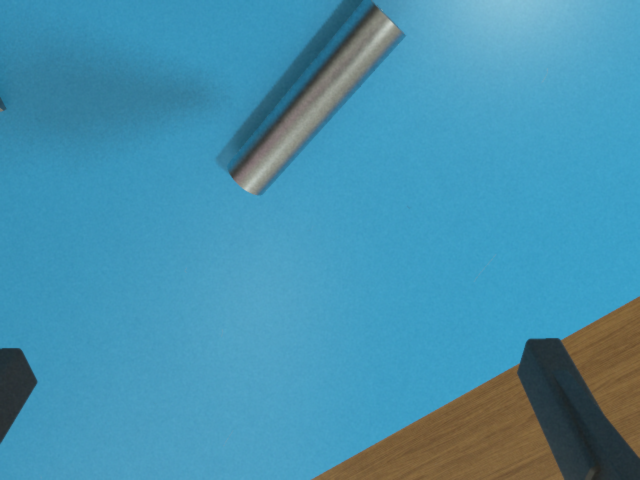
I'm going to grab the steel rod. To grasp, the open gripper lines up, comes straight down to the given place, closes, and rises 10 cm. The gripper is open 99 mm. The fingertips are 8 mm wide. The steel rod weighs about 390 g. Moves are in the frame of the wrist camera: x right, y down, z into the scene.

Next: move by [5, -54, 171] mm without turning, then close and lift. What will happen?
A finger catches its edge, and pushes it aside.
